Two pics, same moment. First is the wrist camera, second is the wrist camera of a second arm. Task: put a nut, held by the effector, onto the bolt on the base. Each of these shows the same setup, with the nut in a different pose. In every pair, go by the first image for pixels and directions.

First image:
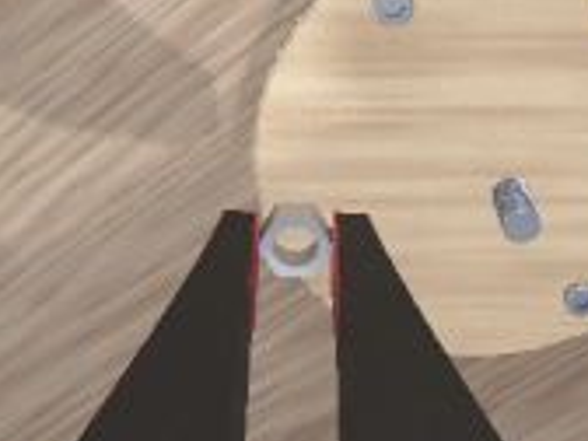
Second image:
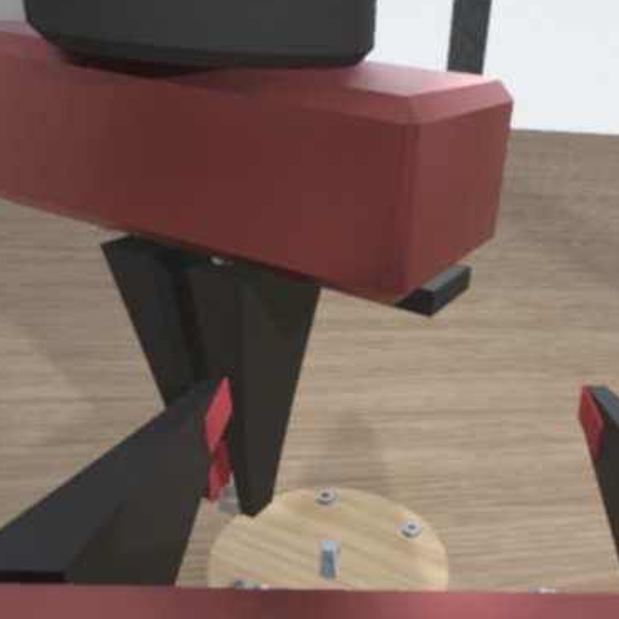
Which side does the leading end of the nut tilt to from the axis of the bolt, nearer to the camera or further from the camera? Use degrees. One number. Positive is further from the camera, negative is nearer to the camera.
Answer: 0.0
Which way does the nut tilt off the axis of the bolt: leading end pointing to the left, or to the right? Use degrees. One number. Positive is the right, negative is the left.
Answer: 0.0
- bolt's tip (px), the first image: (521,227)
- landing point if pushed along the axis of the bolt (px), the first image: (295,228)

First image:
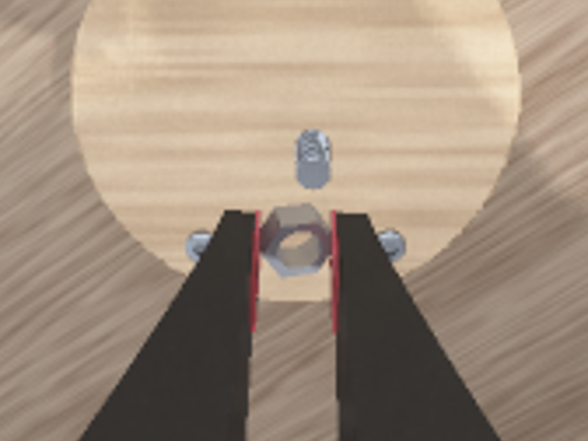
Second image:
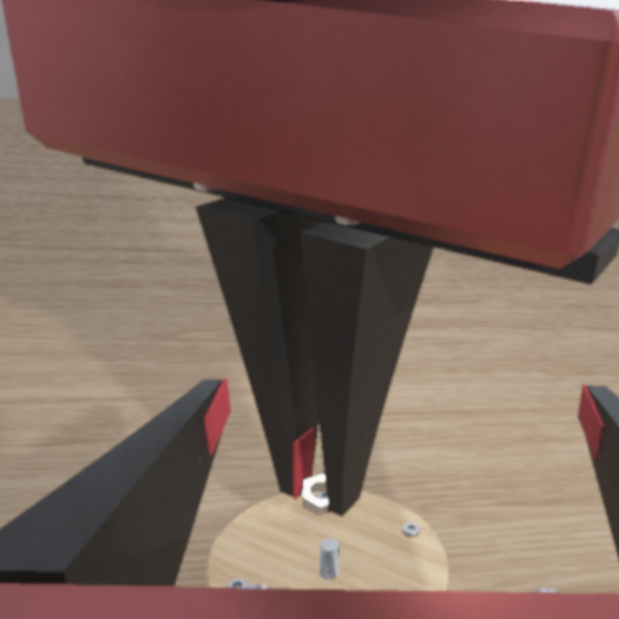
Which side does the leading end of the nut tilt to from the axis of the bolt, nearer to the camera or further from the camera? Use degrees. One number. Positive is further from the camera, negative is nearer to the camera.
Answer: -9.8
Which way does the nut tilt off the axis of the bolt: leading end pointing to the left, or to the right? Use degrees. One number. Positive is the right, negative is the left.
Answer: -13.3
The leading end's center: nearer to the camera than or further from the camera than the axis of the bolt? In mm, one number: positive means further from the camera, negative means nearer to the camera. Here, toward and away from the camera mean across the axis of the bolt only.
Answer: 1
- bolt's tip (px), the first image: (313,174)
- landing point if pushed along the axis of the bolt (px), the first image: (293,182)

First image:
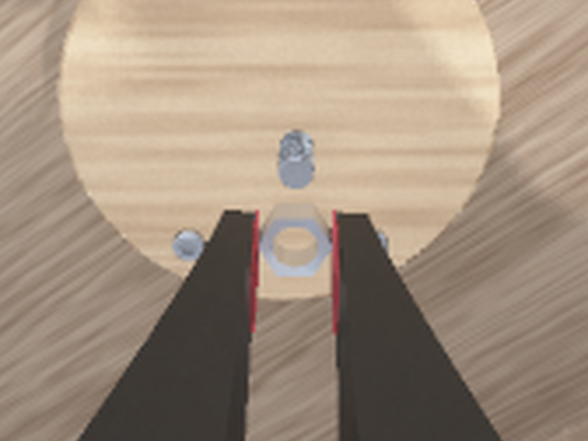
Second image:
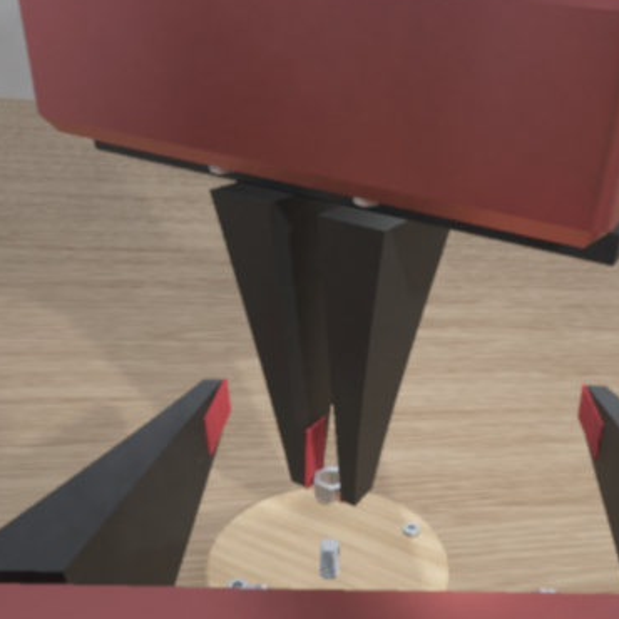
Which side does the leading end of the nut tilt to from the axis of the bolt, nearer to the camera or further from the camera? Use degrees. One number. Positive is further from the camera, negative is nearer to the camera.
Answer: 0.0
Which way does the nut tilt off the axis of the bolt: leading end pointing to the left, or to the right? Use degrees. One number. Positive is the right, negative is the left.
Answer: 0.0
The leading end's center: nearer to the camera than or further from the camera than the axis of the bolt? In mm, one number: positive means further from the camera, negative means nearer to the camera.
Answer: 0
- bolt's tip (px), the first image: (296,174)
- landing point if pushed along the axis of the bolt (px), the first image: (296,174)

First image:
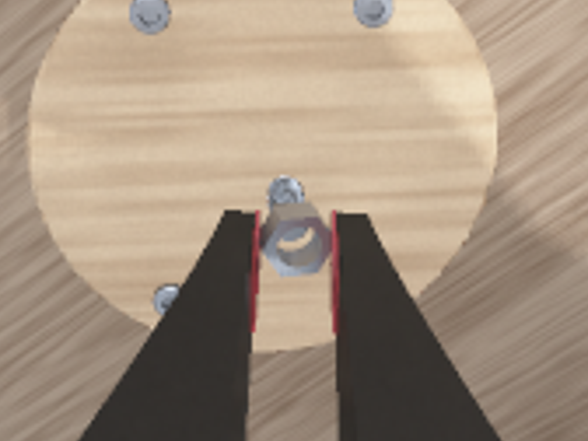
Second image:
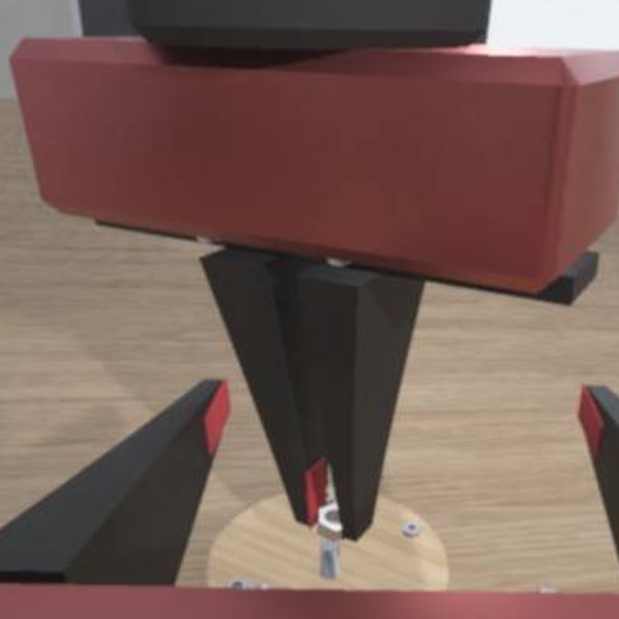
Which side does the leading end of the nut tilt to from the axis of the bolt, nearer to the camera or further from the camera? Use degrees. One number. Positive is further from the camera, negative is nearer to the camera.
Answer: -1.7
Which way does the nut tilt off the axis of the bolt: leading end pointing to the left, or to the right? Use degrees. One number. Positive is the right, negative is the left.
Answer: -7.8
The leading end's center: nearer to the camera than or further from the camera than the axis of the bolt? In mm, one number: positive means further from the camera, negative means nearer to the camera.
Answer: -2
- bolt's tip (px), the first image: (289,225)
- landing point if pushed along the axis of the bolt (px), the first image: (290,216)

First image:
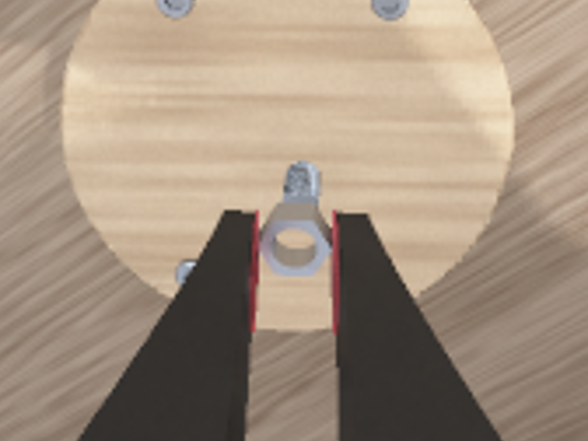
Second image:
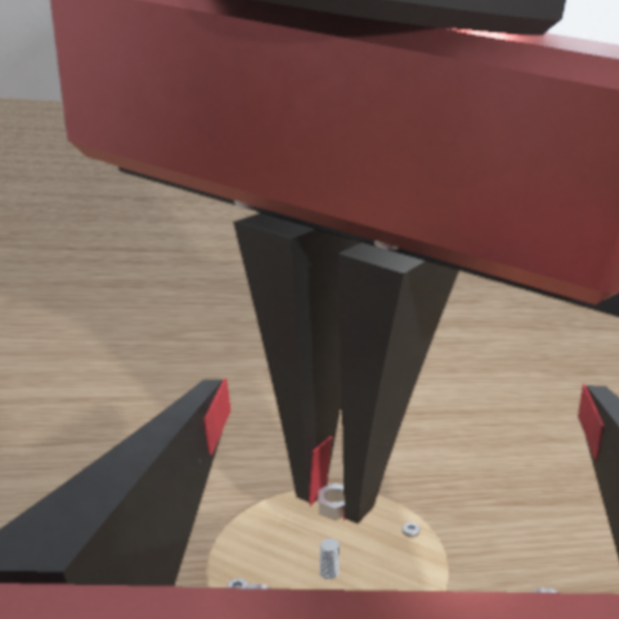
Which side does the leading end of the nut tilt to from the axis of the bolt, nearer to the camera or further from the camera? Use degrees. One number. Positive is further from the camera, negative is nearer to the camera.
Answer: -2.7
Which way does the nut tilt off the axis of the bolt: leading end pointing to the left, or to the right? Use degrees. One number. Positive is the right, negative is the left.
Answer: 0.8
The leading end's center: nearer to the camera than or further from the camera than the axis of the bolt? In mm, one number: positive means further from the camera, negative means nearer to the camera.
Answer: -2
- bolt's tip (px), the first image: (299,208)
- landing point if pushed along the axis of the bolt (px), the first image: (300,194)
